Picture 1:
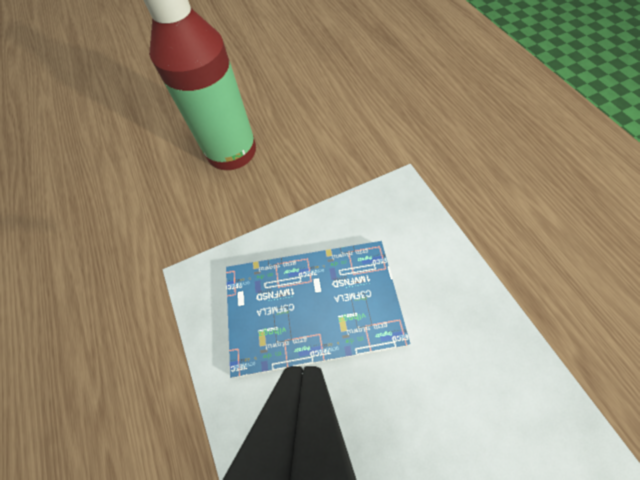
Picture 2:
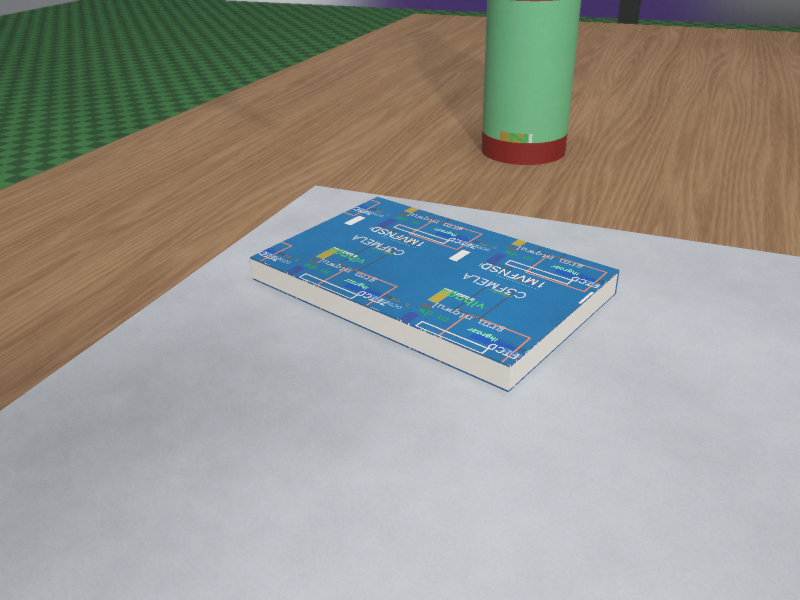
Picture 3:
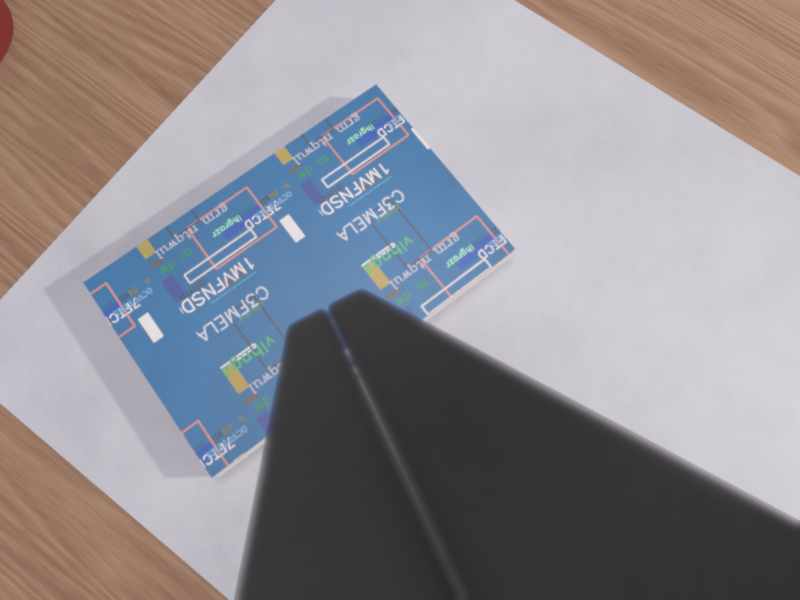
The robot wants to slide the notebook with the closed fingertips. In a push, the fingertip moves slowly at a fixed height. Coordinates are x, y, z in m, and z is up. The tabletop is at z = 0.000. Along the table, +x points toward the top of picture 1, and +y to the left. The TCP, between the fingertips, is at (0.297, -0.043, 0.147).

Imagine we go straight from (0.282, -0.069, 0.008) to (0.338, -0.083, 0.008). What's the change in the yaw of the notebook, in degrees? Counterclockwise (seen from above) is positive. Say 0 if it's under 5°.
16
